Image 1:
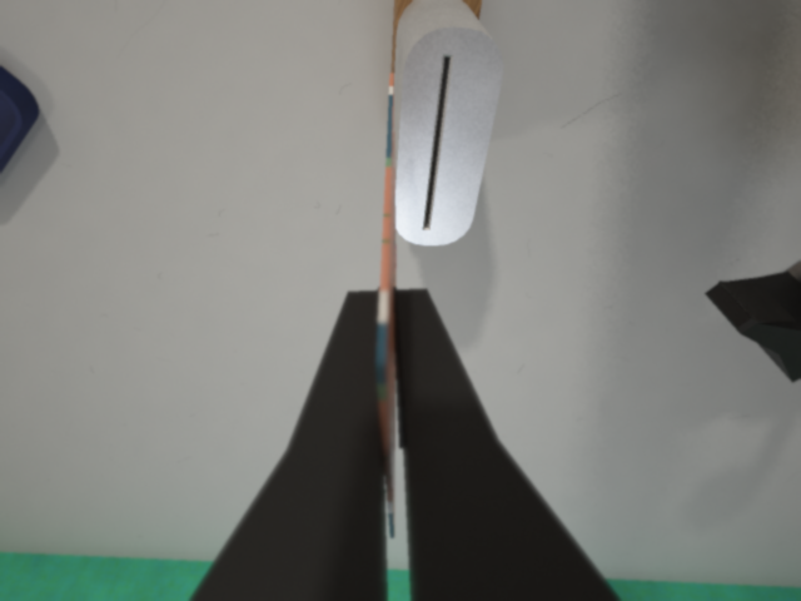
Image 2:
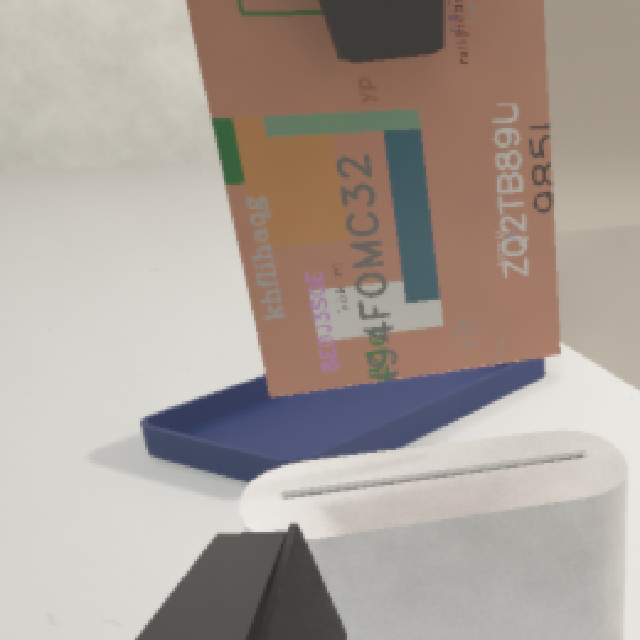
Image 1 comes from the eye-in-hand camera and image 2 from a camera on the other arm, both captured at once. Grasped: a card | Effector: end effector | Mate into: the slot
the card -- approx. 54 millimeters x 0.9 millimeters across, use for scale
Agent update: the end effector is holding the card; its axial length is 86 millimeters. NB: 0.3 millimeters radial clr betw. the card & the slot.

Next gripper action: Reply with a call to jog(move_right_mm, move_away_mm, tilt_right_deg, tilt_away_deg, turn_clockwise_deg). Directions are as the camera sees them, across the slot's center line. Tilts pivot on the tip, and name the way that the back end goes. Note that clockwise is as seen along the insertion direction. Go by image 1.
jog(13.1, 3.2, 3, 0, 4)
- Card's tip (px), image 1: (393, 175)
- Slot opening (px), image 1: (435, 155)
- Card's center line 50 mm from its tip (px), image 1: (391, 300)
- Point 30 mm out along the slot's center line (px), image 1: (447, 208)
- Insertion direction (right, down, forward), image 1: [-0.05, -0.70, 0.71]
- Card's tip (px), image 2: (423, 374)
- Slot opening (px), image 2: (441, 473)
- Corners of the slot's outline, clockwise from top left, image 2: (287, 492), (579, 452), (581, 456), (288, 497)
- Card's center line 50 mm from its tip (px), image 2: (386, 80)
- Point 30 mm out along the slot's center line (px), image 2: (426, 317)
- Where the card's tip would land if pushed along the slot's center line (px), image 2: (429, 441)
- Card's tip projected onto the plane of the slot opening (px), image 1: (392, 153)
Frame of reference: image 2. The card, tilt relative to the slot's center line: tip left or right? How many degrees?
Right, 1 degree
